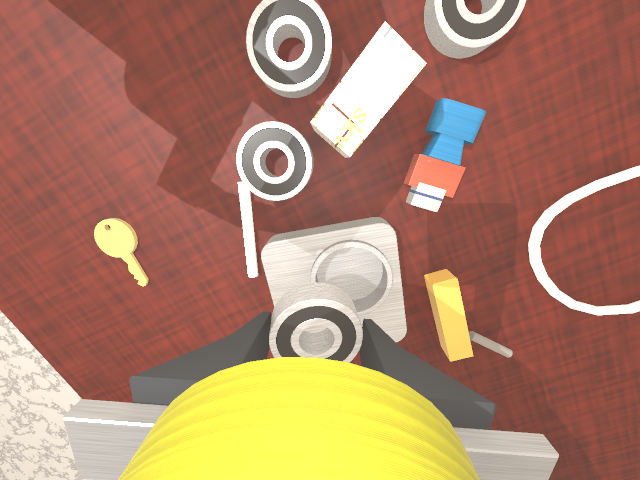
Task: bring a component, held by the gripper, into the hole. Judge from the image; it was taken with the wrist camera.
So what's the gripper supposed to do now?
Tilt the component's back end 6.3 deg to the left and 3.5 deg toward the viewer, pivoting on its leading end. Shift the component 20.6 mm to the right and 5.7 mm toward the viewer. Then slide it straight in.
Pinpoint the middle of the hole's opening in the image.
(351, 281)
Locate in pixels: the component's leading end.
(314, 319)
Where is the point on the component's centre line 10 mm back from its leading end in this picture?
(315, 333)
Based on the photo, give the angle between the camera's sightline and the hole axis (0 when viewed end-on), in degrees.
26.2 deg
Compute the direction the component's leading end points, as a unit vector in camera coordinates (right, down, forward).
[-0.08, -0.34, 0.94]
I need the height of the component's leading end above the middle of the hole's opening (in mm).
29.2 mm
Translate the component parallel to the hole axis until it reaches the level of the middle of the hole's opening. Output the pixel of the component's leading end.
(316, 291)
